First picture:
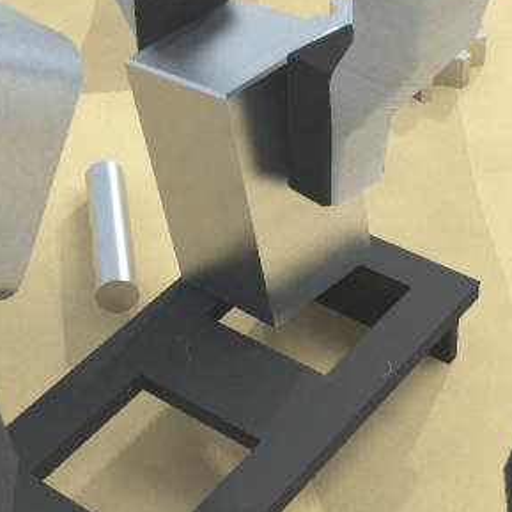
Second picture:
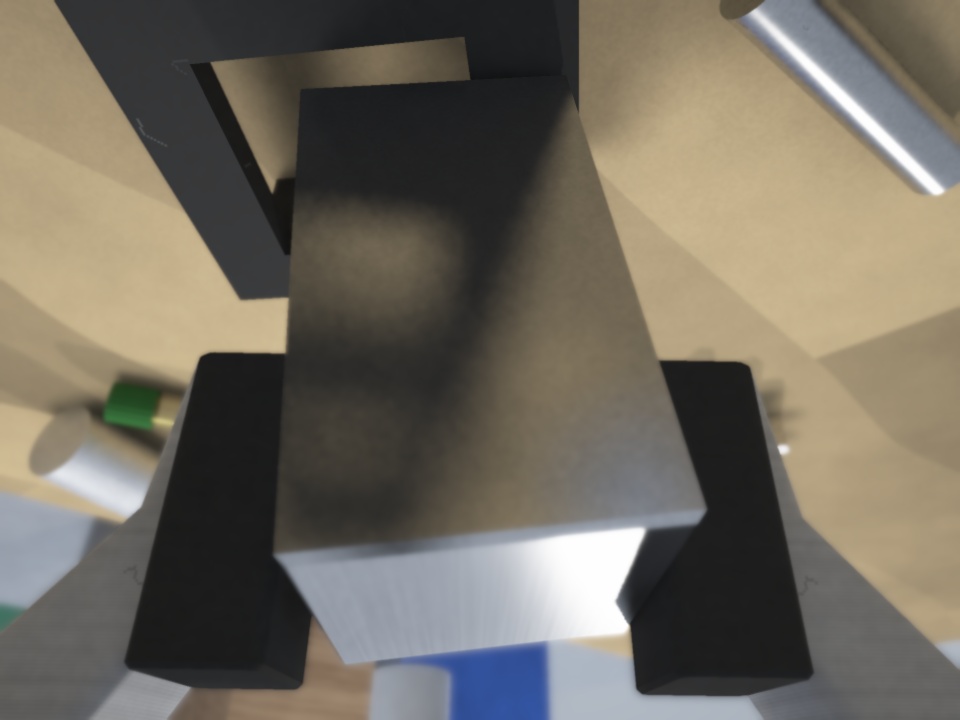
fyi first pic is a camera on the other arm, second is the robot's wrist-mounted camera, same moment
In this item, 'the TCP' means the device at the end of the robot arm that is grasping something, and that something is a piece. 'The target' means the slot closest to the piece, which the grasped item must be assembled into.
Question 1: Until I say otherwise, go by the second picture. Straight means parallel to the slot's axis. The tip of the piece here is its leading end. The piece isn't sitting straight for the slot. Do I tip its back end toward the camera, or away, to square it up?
Away

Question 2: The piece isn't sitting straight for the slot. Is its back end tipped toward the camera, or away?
Toward

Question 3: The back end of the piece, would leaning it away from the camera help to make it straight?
Yes

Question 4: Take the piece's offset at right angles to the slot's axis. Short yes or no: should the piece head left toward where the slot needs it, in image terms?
Yes

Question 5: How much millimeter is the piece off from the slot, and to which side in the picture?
10.5 mm to the right

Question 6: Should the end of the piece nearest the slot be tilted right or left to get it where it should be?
right

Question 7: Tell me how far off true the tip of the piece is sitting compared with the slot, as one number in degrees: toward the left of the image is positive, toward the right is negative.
7°

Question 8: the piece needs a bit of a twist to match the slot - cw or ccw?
ccw
